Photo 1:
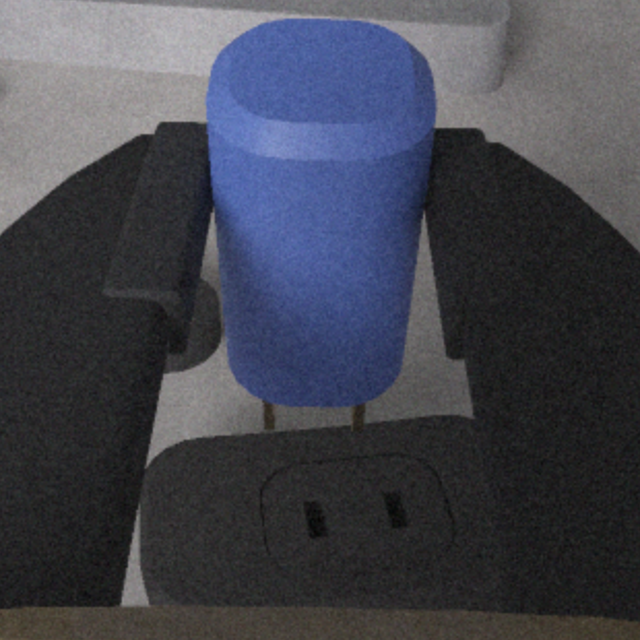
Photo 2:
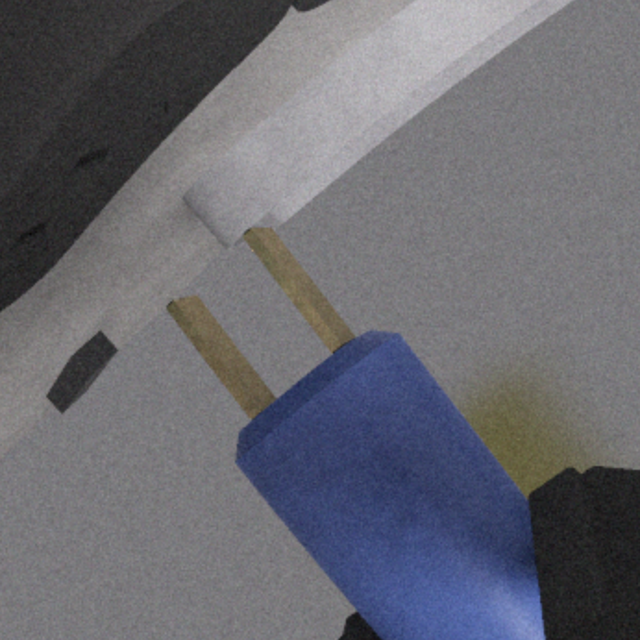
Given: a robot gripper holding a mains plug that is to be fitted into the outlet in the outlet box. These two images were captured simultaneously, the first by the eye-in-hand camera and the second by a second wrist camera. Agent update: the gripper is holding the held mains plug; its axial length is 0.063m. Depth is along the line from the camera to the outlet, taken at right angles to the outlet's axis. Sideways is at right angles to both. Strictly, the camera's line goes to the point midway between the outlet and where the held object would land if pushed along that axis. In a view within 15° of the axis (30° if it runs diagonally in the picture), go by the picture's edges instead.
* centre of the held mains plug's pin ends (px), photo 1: (313, 414)
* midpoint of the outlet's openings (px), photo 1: (356, 512)
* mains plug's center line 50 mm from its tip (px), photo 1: (319, 164)
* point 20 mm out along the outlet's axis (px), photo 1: (361, 432)
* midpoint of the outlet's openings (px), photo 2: (63, 196)
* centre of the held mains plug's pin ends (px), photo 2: (216, 265)
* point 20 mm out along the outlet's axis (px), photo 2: (173, 322)
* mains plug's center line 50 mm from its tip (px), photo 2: (476, 594)
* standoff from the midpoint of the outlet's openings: 18.4 mm
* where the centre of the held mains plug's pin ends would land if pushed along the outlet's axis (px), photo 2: (118, 151)
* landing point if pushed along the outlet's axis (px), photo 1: (313, 489)

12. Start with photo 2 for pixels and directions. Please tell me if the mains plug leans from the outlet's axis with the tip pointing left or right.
right

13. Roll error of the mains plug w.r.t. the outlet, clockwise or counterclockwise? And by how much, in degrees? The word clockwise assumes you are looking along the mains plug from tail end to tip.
clockwise, 9°

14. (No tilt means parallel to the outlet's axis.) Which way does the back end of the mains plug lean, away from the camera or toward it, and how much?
Toward the camera, 9 degrees.

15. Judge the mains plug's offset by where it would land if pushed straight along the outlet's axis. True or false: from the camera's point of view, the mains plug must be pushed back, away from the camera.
False

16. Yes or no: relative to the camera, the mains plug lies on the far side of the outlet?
Yes

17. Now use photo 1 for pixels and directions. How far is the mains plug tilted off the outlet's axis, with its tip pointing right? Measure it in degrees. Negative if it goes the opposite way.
-1

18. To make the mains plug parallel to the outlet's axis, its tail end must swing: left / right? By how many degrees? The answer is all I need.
left, 1°
